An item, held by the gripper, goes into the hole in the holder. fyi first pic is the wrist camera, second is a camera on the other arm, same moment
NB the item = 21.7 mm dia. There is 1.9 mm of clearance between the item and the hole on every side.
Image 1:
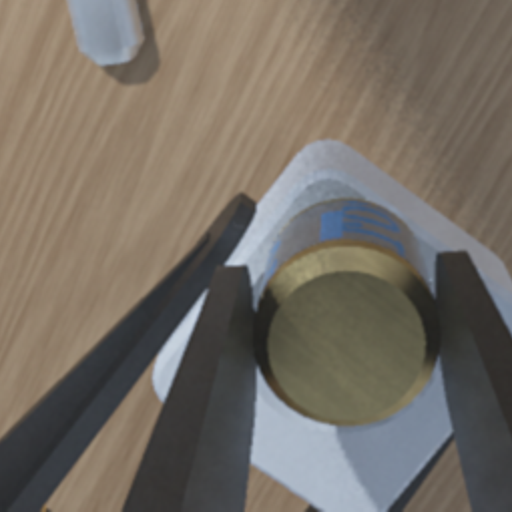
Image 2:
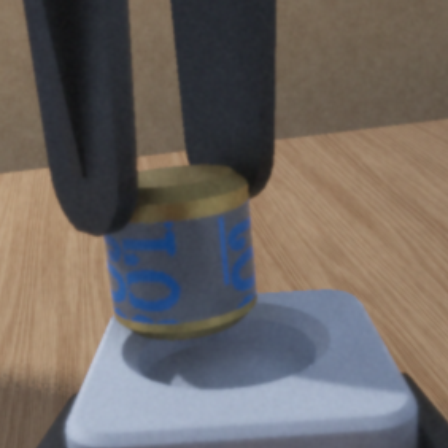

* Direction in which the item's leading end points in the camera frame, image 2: [0.08, 0.97, 0.21]
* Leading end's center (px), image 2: (187, 316)
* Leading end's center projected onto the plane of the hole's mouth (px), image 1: (345, 268)
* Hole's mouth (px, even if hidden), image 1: (342, 336)
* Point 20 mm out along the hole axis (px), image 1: (347, 421)
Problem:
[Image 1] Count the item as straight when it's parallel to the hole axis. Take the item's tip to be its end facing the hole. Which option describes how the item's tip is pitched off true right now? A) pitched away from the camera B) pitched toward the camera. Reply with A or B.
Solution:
A
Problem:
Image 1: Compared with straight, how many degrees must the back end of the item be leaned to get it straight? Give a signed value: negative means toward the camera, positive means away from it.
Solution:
+2°
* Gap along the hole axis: 0.5 mm
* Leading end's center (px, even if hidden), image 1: (345, 269)
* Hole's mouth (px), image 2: (226, 339)
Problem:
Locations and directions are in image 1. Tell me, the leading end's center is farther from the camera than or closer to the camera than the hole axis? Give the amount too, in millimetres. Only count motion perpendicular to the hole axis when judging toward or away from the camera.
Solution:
Closer, 10.1 mm
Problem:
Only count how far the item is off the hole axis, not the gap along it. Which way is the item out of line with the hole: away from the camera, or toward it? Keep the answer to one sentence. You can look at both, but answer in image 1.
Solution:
It is out of line toward the camera.
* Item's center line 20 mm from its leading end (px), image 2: (173, 188)
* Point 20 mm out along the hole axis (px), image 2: (218, 201)
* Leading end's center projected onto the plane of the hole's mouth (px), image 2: (188, 319)
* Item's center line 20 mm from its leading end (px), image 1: (346, 337)
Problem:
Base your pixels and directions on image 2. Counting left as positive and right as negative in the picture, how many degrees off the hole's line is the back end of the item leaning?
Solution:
2°
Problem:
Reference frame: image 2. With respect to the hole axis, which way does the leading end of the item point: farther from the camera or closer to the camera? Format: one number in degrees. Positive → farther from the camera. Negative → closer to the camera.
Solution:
-1
